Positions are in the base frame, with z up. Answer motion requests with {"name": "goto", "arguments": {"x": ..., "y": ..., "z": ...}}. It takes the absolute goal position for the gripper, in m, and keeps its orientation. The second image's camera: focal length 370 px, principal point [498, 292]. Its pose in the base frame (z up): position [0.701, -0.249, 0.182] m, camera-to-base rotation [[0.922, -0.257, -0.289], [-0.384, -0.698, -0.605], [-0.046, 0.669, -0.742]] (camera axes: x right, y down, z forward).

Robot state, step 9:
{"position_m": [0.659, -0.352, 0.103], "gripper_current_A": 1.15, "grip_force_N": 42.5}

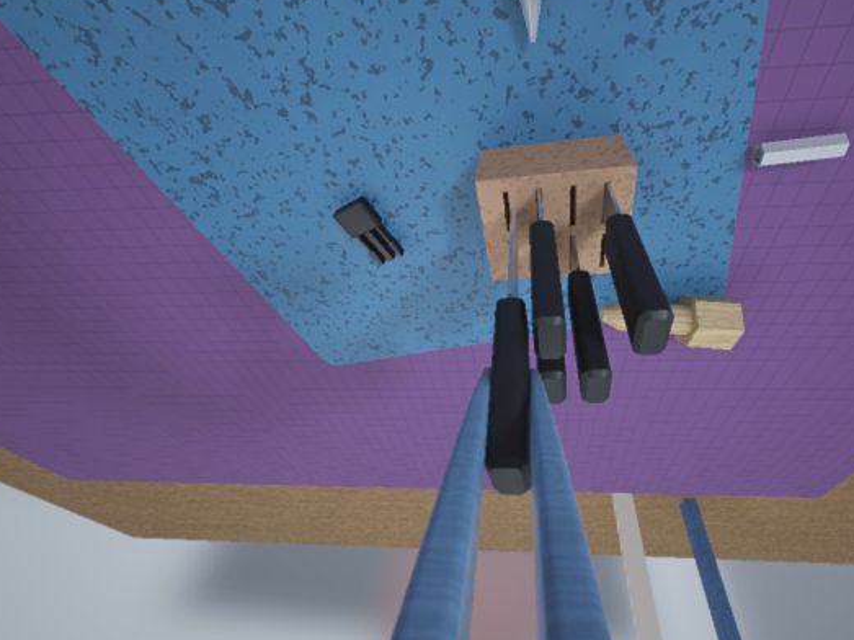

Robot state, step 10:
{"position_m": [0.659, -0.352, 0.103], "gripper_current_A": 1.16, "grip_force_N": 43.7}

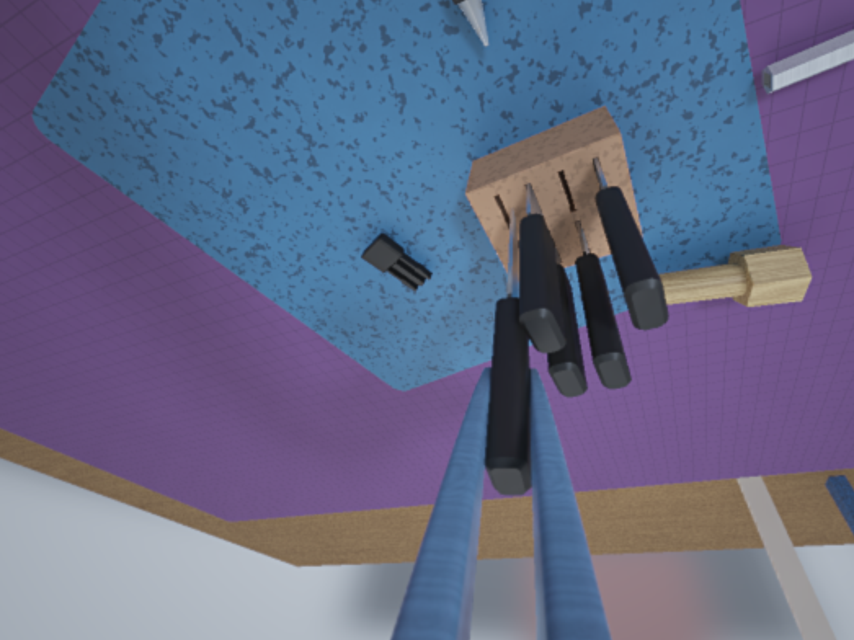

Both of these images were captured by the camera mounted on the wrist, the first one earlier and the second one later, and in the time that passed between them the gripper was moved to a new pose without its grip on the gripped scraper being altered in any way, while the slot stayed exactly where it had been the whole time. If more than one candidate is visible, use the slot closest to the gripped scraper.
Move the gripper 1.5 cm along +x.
{"name": "goto", "arguments": {"x": 0.674, "y": -0.352, "z": 0.103}}
